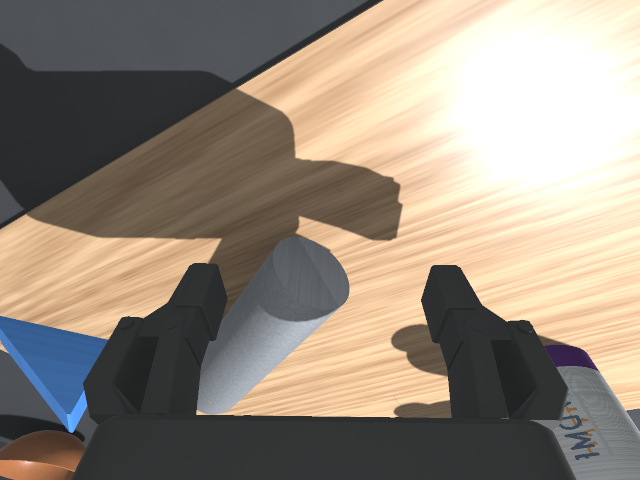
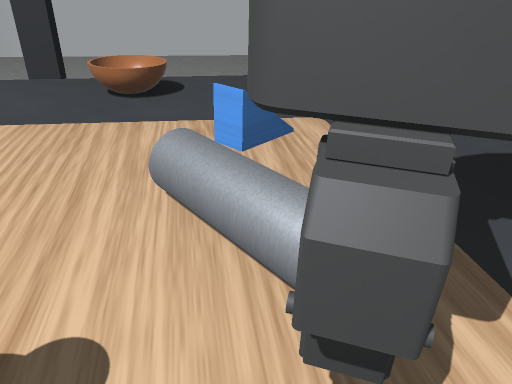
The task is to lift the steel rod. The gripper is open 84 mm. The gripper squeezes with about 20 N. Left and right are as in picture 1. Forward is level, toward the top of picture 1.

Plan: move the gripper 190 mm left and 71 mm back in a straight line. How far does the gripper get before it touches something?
About 36 mm
